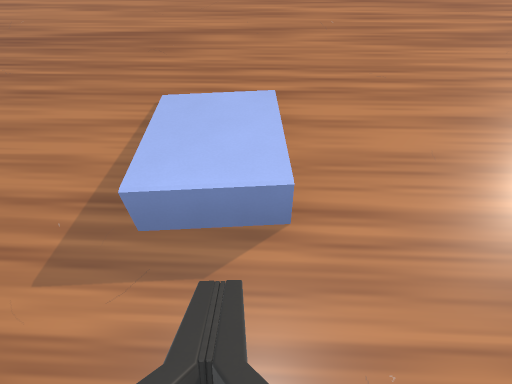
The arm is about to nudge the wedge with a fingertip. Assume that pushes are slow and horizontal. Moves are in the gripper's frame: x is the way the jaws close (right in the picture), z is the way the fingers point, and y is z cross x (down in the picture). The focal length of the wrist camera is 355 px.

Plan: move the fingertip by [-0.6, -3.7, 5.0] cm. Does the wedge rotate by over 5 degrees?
No

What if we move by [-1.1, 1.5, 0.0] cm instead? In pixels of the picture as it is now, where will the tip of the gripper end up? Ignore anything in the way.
[184, 365]

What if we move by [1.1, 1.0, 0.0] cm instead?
[263, 348]

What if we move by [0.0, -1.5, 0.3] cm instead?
[220, 263]
